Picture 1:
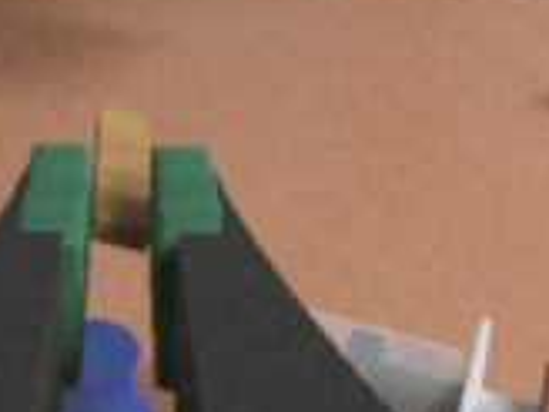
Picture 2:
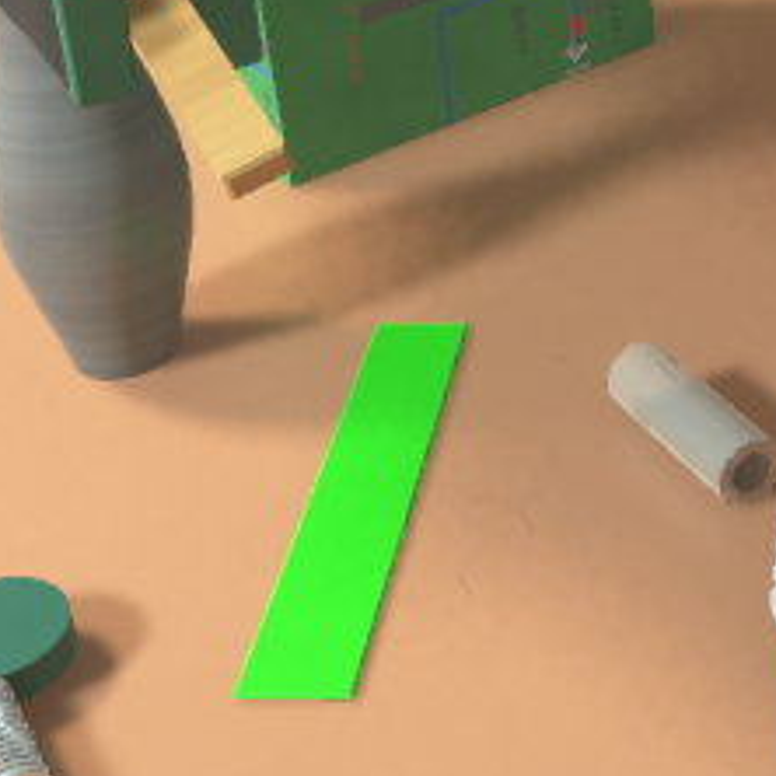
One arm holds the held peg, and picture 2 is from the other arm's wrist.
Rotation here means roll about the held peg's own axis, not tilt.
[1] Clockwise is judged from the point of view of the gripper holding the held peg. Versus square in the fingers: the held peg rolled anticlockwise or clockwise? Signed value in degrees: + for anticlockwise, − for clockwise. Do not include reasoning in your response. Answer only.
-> -15
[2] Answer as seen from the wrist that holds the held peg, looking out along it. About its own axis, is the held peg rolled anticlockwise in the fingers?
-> no
